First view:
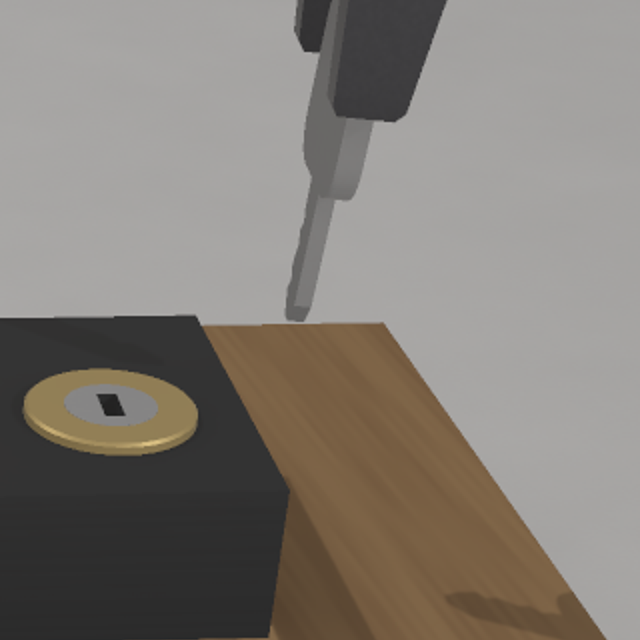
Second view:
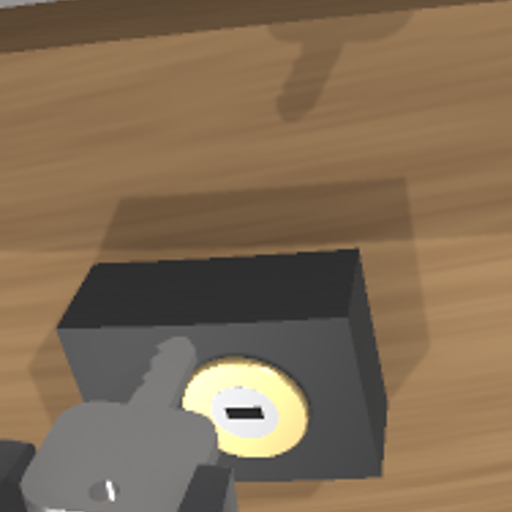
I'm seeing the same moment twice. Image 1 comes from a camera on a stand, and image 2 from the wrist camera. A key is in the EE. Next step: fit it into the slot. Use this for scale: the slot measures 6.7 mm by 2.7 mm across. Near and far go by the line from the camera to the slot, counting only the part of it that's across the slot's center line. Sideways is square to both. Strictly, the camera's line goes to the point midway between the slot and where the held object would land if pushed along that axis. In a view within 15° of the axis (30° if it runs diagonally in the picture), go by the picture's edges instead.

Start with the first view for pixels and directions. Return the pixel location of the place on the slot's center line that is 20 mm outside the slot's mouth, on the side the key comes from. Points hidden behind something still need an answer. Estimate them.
[124, 261]

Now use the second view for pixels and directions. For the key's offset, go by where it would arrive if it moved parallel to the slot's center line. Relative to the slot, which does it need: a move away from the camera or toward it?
away

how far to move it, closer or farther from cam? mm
farther, 19.8 mm

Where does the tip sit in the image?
[182, 342]

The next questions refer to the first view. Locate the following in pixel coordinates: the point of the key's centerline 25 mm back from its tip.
[335, 132]

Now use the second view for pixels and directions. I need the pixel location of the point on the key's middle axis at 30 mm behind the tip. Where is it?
[122, 466]

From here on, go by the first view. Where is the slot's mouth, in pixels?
[110, 405]

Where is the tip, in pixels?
[294, 318]

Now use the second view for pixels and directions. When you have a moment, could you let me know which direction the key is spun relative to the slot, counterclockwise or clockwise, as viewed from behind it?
Clockwise

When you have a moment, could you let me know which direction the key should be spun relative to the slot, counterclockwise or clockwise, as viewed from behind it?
Counterclockwise

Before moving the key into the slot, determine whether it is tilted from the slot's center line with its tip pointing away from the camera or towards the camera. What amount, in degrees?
Away, 4 degrees

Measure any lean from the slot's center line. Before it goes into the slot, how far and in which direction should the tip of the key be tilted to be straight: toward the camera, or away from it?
4° toward the camera

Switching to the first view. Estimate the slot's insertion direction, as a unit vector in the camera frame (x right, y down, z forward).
[-0.01, 0.85, 0.52]

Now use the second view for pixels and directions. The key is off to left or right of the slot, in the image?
Left

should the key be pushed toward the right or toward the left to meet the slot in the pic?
toward the right

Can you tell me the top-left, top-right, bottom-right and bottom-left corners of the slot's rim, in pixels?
[224, 407], [261, 406], [264, 418], [228, 419]

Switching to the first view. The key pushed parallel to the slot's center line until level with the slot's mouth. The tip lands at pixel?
[284, 392]

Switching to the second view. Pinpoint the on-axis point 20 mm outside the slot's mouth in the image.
[223, 494]

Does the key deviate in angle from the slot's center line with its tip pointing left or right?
Right

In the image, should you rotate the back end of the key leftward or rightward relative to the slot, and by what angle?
Rightward, 3°

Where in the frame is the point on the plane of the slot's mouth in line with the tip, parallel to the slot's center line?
[197, 303]

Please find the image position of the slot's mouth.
[244, 413]

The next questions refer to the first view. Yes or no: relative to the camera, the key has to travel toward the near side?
Yes

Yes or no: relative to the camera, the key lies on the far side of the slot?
Yes
